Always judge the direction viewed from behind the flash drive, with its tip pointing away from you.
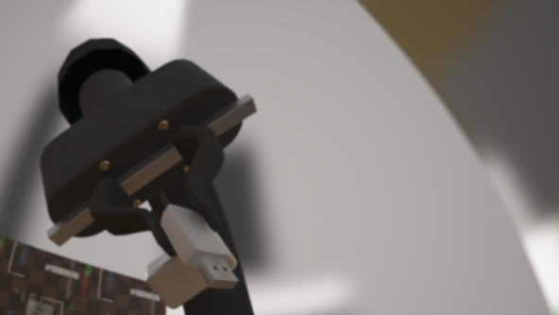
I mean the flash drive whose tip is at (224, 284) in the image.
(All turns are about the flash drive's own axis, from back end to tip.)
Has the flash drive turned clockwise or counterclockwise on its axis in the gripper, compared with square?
Clockwise
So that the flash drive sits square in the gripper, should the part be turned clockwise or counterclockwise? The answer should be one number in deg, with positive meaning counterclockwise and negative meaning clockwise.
+30
